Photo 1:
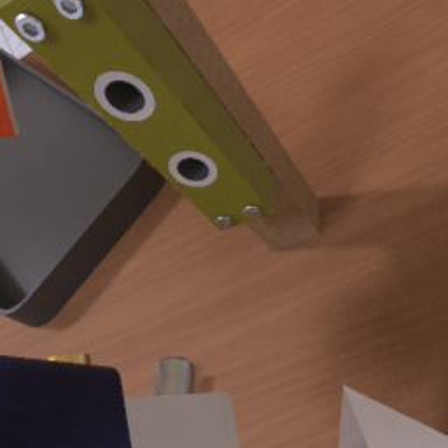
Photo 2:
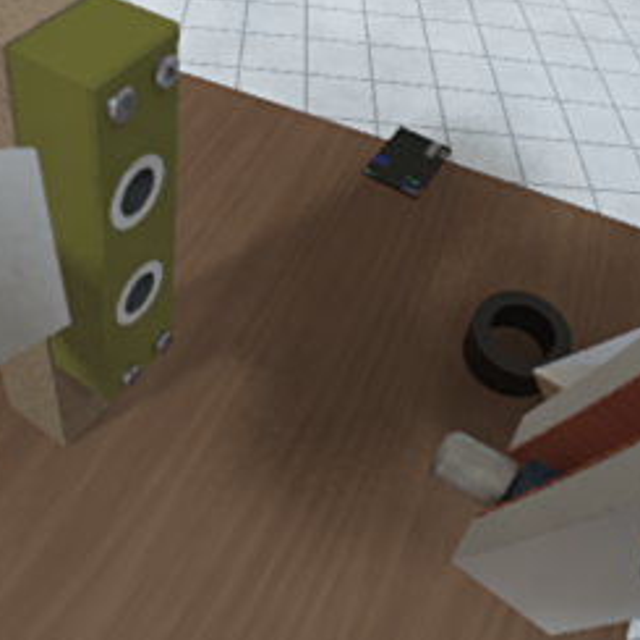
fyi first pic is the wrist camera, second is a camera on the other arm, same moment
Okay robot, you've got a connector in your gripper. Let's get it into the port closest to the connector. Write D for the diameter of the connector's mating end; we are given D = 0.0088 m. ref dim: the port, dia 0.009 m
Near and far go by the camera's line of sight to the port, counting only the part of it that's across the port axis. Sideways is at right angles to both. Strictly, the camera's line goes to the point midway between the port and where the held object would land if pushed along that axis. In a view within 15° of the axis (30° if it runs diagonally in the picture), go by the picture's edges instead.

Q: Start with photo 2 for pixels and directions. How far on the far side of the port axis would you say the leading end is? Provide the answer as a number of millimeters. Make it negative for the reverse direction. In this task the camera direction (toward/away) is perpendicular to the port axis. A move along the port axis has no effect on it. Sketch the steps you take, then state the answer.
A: Photo 2: leading end at (438, 451), port at (139, 293)
Photo 1: leading end at (176, 360), port at (193, 169)
Let g be the gap along the axis, d the offset away from photo 2's camera, and s the offset downward in photo 2
s ≈ -1.7 mm
In photo 2 it looks 54.7 mm out along the axis: 0.92 g + 0.4 d = 54.7
In photo 1 it looks -1.7 mm across the axis (right is positive): 0.95 d - 0.31 s = -1.7
Solving: g = 60.5 mm, d = -2.3 mm
Answer: -2.3
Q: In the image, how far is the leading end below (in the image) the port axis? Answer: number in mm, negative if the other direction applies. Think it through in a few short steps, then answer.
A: Leading end at (438, 451), port at (139, 293)
Gap along the axis ≈ 60.8 mm
Pushed straight in, it lands at (140, 282)
Its miss has a component of 9.0 px up in the image
Scale that way ≈ 5.41 px/mm
Offset = 9.0 / 5.41 = 1.7 mm
Answer: -1.7
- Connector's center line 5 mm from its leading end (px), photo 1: (174, 381)
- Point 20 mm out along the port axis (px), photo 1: (190, 226)
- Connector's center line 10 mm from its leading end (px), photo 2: (490, 480)
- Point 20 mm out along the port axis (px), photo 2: (228, 346)
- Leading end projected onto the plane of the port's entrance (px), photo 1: (187, 162)
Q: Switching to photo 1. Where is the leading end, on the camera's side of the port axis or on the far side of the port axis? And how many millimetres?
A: Camera's side, 2.3 mm
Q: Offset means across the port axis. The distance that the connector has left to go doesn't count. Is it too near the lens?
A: Yes
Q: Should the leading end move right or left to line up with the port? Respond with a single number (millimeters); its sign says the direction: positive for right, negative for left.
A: 1.7
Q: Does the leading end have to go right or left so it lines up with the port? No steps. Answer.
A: Right
